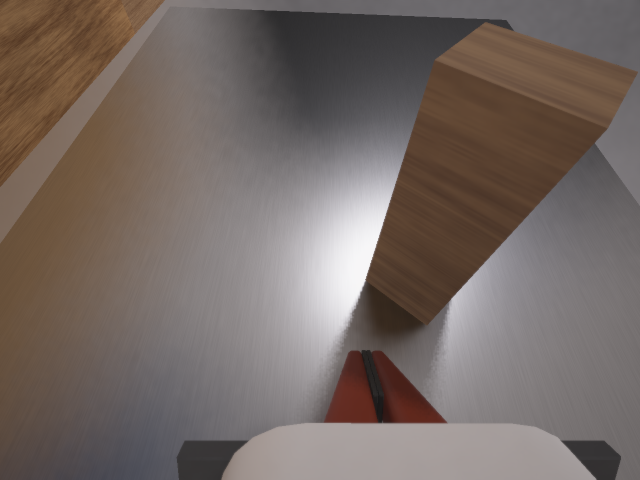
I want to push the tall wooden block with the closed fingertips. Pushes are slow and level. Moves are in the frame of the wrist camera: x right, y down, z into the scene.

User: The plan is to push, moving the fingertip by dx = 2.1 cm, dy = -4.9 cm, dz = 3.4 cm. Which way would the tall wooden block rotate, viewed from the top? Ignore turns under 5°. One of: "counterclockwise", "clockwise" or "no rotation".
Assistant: clockwise
